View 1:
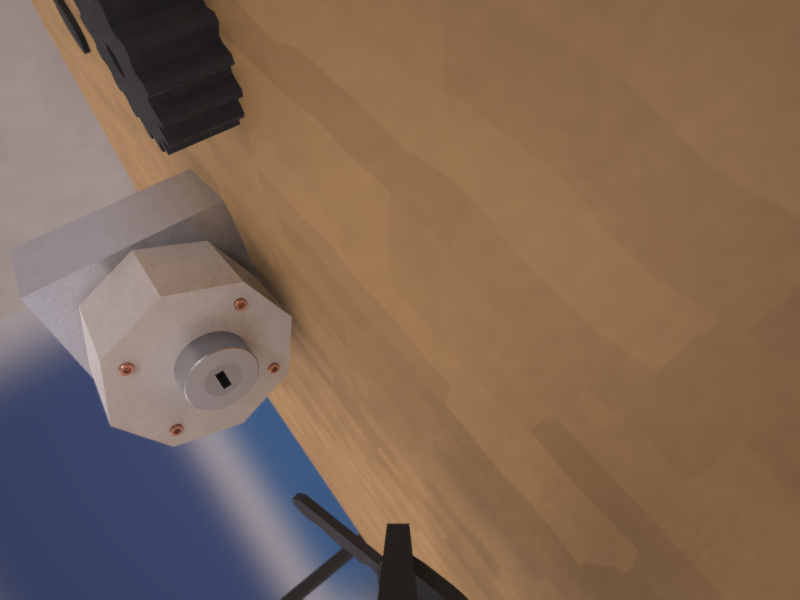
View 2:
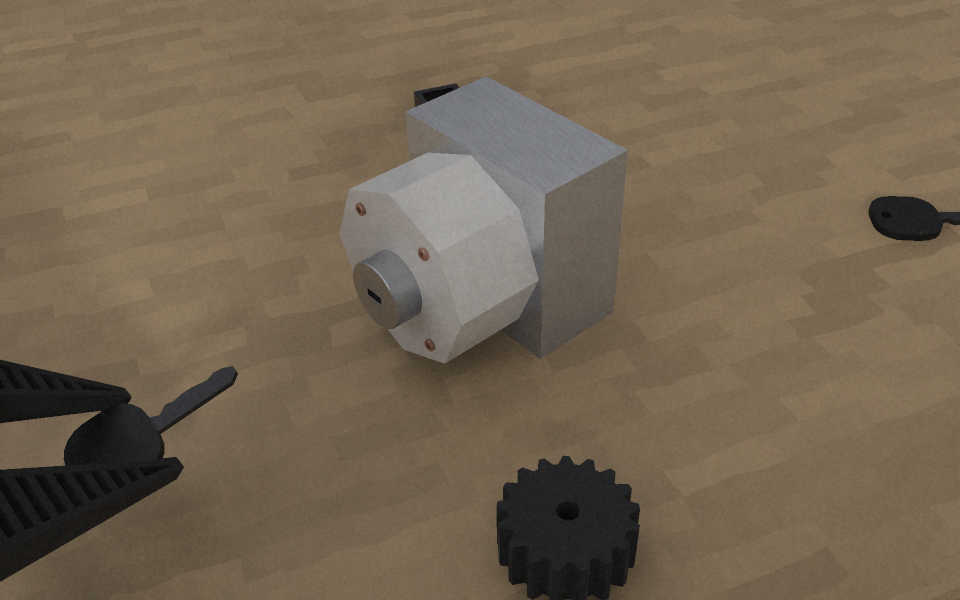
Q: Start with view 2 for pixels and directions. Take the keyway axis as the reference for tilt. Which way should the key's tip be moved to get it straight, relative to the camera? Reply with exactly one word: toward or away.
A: away
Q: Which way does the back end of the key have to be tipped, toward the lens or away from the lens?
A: Toward the lens
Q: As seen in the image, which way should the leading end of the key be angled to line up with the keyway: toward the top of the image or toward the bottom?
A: bottom
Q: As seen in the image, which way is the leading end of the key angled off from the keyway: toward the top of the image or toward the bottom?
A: top
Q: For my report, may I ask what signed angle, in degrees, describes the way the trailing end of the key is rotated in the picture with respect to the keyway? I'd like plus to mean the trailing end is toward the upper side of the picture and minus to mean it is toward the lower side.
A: -5.8°
